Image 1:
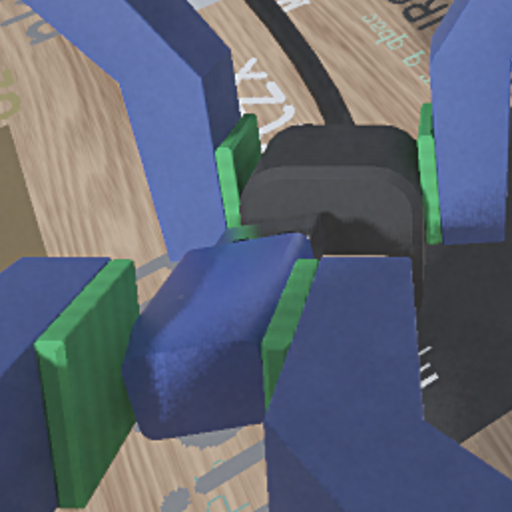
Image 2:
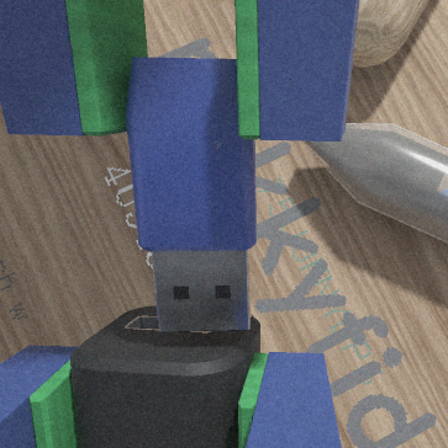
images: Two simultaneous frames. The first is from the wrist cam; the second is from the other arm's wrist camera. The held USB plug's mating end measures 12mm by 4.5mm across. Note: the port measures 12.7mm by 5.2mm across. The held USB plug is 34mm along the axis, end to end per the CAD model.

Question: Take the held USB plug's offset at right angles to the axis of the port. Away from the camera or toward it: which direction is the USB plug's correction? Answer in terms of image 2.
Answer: Away from the camera.

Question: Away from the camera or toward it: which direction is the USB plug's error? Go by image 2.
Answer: Toward the camera.

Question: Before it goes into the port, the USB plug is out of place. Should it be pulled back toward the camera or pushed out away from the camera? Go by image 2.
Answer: Pushed out

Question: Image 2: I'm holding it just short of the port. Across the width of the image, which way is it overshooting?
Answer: To the right.

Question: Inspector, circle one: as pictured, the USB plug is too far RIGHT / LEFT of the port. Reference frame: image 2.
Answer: Right

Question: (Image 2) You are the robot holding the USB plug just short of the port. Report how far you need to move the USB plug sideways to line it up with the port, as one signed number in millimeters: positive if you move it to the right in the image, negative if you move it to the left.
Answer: -4.5 mm

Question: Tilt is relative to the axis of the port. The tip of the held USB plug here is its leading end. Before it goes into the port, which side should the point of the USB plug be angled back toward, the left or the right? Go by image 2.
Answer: It should be angled back toward the left.

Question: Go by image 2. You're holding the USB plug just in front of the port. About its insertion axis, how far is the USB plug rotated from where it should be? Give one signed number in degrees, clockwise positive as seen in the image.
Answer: -10°

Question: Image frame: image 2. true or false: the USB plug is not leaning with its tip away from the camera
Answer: false

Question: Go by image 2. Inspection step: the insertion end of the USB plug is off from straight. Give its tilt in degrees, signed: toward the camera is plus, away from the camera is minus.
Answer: -5°

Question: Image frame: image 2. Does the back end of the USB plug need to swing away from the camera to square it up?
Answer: Yes

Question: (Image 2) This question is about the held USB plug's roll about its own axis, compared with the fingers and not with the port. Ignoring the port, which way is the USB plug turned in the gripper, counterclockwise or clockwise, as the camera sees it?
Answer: It's turned counterclockwise in the gripper.

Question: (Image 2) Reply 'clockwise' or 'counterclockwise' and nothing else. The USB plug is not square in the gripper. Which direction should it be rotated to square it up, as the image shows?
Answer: clockwise

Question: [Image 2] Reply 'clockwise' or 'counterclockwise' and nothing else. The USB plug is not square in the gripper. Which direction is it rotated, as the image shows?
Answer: counterclockwise
